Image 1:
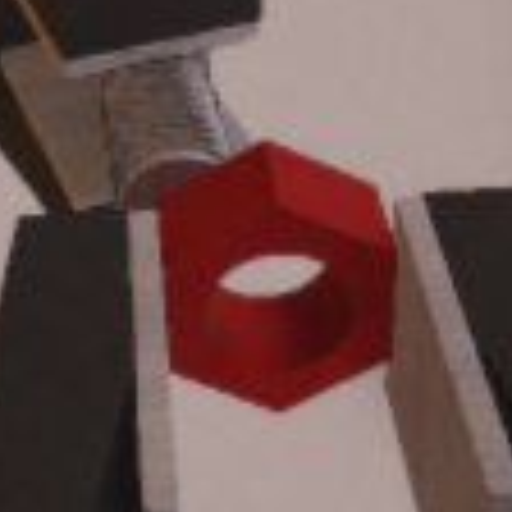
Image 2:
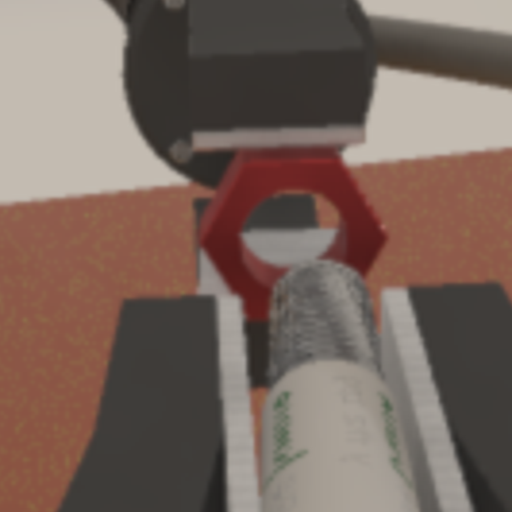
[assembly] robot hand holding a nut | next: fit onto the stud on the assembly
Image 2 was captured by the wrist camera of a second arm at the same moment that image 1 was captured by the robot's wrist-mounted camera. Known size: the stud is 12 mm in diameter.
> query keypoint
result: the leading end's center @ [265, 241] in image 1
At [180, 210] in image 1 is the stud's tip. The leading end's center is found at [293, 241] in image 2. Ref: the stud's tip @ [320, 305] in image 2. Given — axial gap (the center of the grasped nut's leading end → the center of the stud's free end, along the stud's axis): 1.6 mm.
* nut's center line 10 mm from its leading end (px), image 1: [278, 313]
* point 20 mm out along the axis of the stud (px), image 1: [209, 348]
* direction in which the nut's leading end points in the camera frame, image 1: [0.00, -0.51, 0.86]
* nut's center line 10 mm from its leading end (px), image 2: [288, 219]
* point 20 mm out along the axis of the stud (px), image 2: [315, 247]
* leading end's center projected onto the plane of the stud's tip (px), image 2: [294, 246]
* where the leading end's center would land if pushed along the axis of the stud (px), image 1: [262, 231]
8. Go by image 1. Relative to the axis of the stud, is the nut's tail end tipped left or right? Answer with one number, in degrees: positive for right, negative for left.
-4
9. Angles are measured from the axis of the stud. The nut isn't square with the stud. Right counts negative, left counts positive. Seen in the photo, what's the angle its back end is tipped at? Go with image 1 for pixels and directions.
4°
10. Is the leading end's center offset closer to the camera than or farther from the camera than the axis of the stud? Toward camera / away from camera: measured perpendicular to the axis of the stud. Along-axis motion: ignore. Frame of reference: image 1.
farther
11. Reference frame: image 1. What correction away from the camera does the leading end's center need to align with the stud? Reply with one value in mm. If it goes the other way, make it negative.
-4.2
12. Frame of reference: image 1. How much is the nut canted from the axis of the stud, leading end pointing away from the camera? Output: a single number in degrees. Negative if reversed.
-3
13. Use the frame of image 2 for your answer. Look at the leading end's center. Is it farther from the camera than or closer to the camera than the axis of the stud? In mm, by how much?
closer, 7.4 mm
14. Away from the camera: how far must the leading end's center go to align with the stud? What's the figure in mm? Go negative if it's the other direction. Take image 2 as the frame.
7.4
